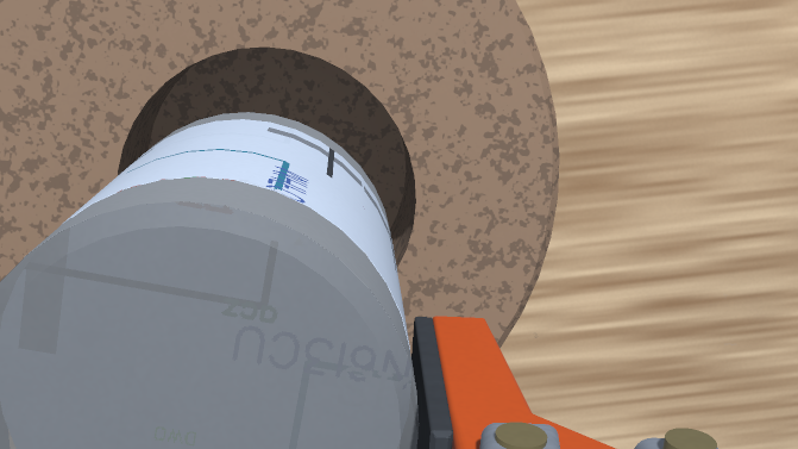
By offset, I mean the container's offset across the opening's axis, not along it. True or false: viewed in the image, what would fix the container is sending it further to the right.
True
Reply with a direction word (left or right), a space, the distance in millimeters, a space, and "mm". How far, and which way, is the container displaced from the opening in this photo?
left 1 mm
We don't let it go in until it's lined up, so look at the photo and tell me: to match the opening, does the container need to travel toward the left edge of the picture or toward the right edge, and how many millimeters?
Toward the right edge, 1 mm
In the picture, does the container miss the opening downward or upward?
It misses downward in the picture.
